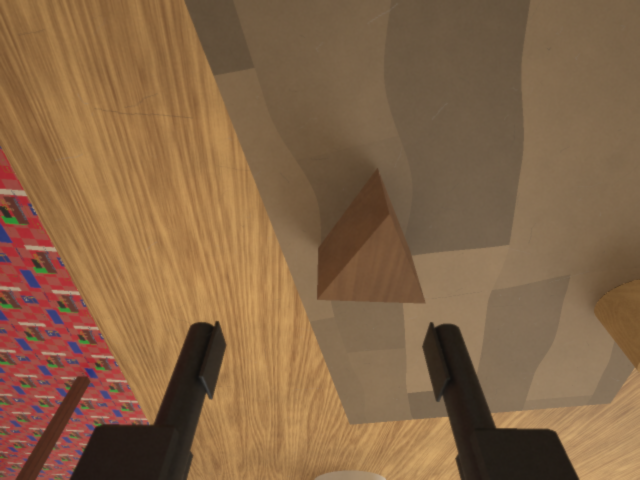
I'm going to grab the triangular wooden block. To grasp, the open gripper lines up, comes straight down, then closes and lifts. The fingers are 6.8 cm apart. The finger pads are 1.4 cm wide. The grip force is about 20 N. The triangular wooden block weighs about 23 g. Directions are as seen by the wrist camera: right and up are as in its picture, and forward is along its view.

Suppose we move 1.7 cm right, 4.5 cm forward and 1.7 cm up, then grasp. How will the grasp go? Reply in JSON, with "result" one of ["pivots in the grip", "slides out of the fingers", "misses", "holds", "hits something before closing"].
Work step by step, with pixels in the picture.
Open fingertips: (286, 271) and (431, 271)
Their height above the table: 1.8 cm
Way in: clear.
The fingers overlap it by 1.7 cm from their tips.
Width at the pads: 4.6 cm
Once gripped, the pads press on it head-on.
Weight: about 23 g
Center of mass: (372, 248), 1.3 cm horizontally from the middle of where it's gripped
The pads can hold that.
Answer: {"result": "holds"}
